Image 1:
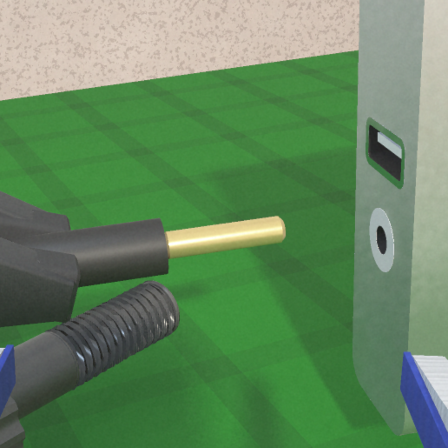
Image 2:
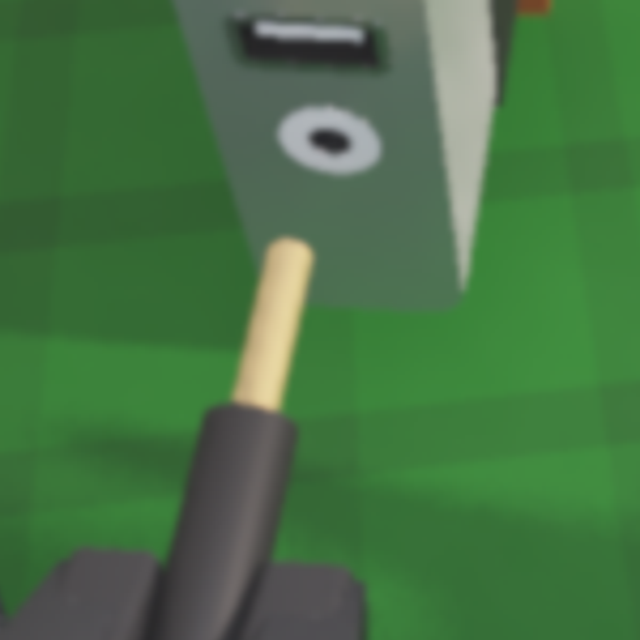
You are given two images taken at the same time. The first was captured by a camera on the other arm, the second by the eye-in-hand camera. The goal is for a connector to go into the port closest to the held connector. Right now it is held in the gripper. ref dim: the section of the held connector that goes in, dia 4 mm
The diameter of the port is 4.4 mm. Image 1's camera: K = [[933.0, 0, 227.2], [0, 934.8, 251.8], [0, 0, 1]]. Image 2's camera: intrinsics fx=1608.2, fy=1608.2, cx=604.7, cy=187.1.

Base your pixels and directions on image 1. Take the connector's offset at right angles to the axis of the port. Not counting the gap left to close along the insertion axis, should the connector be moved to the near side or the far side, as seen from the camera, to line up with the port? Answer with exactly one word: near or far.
far
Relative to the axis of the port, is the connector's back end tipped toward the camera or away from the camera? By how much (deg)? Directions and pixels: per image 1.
0°
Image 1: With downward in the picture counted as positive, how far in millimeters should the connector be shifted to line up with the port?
+3.5 mm
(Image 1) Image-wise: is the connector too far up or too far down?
Too far up
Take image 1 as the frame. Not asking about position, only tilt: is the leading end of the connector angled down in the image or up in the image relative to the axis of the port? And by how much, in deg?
1° up
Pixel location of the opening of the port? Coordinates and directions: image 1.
x=381, y=240
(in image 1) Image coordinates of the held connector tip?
x=282, y=228
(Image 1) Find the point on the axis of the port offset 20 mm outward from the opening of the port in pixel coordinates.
x=255, y=256
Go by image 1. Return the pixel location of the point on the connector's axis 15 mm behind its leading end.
x=183, y=243
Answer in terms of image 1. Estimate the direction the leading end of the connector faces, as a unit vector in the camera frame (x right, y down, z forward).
[0.97, -0.14, 0.19]
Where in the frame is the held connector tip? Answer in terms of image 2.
x=291, y=248
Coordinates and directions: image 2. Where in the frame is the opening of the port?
x=330, y=141
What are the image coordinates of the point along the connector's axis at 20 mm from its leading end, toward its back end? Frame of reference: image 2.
x=246, y=447
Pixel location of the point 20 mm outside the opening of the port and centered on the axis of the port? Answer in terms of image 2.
x=290, y=312
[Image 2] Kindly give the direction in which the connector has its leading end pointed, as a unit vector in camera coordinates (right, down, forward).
[0.08, -0.81, 0.59]
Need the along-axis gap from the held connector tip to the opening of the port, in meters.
0.0156
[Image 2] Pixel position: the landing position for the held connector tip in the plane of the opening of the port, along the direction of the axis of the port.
x=323, y=116
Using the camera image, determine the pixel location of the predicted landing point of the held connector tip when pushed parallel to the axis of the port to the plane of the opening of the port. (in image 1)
x=382, y=216
